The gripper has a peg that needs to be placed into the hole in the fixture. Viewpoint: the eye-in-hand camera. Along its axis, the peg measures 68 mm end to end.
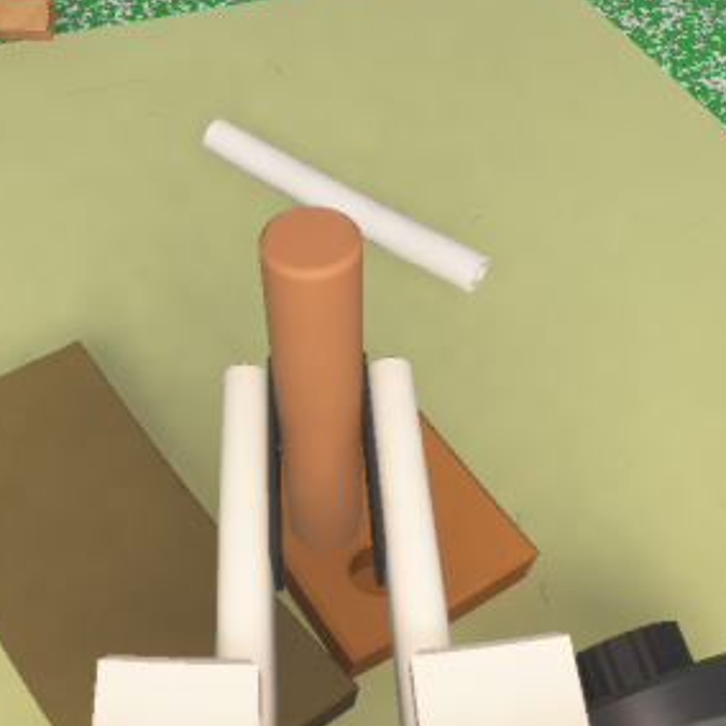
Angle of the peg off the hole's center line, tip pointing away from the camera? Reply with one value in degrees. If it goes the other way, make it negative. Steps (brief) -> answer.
If it were straight, the peg would be seen about 24° from end-on
It's seen about 26° from end-on
Its top leans 26 - 24 = 2° farther from the camera, so its tip points closer to the camera
Answer: -2
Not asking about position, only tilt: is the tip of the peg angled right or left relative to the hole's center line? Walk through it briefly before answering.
Tip at (325, 524)
50 mm back along its center line: (315, 339)
If it were straight, that would be at (340, 351)
The difference has a component of 27.2 px left
At about 8.57 px/mm, that's 27.2 / 8.57 = 3.2 mm
Its top leans asin(3.2 / 50) = 4° that way, so its tip points right
Answer: Right
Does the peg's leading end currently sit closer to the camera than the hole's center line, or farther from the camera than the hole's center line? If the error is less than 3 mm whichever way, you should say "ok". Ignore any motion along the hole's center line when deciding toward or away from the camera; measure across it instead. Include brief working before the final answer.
Tip at (325, 524), hole at (379, 566)
Gap along the axis ≈ 44.0 mm
Pushed straight in, it lands at (318, 609)
Its miss has a component of 50.7 px closer to the camera
Scale that way ≈ 4.38 px/mm
Offset = 50.7 / 4.38 = 11.6 mm
Answer: Closer
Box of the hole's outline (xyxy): [350, 542, 407, 591]
